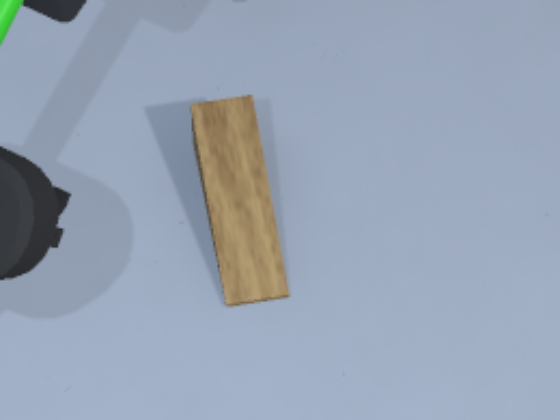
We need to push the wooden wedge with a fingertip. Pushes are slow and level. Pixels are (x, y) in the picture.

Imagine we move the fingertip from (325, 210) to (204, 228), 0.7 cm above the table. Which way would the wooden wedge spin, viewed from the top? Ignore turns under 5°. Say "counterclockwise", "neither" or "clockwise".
clockwise
